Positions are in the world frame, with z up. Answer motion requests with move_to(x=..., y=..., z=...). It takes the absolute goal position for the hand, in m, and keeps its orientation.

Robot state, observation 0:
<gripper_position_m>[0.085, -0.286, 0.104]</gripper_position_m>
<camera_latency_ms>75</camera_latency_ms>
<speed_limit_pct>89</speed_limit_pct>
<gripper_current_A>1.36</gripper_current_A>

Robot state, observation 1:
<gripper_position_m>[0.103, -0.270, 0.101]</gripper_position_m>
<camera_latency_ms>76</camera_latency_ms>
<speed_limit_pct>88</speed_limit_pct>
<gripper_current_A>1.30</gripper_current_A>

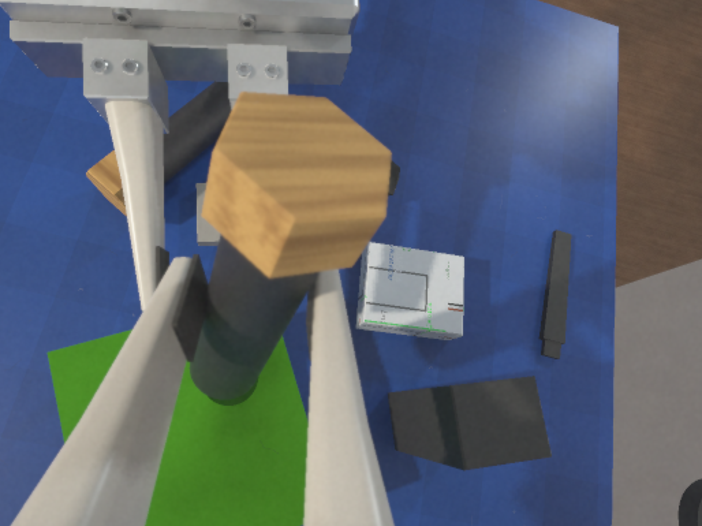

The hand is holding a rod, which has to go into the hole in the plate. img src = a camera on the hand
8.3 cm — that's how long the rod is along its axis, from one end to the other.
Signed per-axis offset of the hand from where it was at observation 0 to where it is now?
[0.018, 0.016, -0.003]
